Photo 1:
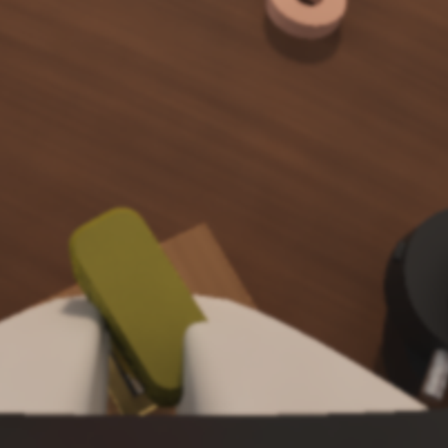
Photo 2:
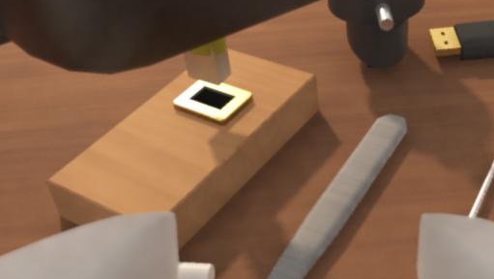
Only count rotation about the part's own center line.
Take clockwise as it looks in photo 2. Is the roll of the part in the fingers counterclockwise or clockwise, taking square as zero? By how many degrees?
Counterclockwise, 32°
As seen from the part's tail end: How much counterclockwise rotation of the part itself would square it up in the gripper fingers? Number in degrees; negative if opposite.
-32
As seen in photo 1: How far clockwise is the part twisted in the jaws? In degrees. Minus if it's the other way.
-32
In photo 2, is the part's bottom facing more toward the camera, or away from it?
Away
